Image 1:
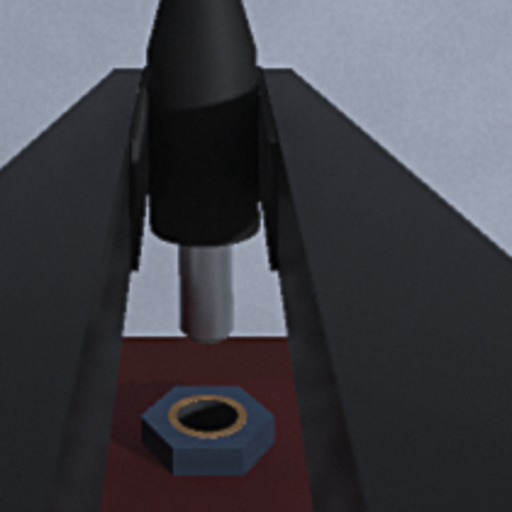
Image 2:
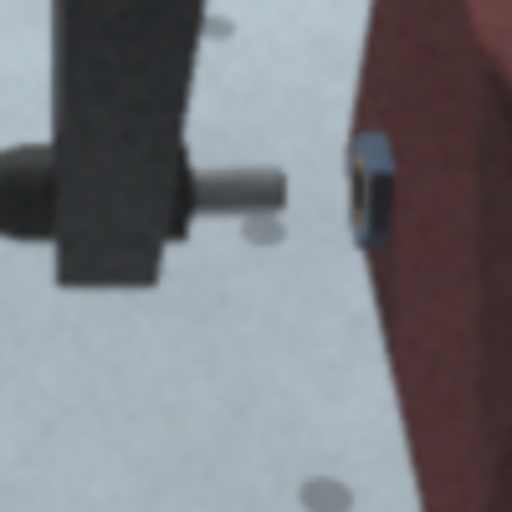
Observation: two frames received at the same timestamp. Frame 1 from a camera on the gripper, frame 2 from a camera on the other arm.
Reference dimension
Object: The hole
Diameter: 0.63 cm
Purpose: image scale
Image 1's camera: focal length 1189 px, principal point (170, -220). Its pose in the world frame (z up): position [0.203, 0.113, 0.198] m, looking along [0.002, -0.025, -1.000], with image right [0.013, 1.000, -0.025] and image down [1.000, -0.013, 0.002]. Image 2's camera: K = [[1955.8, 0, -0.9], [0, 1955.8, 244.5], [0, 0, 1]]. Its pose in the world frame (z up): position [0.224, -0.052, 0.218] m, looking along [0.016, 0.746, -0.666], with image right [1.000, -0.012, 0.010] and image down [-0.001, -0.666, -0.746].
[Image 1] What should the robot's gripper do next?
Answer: It's lined up and straight, so guide it straight in.
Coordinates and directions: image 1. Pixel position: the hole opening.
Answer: (207, 415)
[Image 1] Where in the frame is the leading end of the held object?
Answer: (206, 335)
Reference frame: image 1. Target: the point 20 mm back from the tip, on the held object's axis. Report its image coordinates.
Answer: (203, 136)
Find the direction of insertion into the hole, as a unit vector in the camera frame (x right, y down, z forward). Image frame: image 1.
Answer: [0.01, 1.00, 0.00]
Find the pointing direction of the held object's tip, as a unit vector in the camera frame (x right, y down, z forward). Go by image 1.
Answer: [0.02, 1.00, 0.00]
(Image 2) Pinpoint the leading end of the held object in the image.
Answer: (285, 192)
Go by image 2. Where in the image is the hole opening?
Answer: (358, 192)
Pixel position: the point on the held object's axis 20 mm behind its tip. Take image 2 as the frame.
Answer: (104, 193)
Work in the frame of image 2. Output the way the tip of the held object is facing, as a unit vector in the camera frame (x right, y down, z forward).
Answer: [1.00, -0.01, 0.02]
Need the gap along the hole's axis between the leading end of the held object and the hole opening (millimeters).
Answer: 8 mm
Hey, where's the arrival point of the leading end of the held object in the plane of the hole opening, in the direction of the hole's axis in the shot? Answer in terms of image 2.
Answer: (358, 192)
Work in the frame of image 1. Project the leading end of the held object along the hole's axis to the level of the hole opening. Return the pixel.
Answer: (208, 415)
